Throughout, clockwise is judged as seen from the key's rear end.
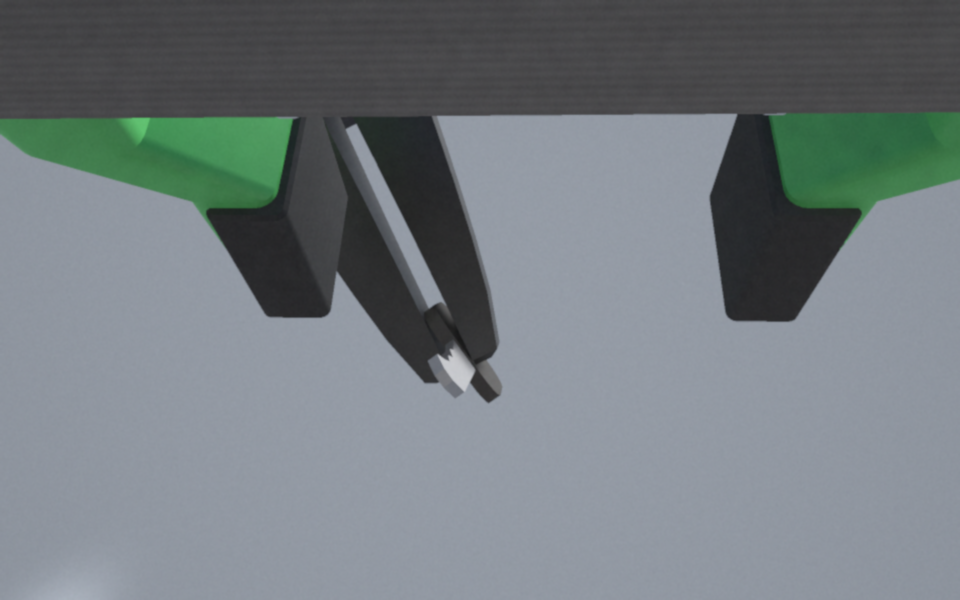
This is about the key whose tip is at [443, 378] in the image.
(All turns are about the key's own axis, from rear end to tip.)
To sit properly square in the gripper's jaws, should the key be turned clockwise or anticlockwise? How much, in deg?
anticlockwise, 10.2°

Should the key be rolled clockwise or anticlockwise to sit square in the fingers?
anticlockwise
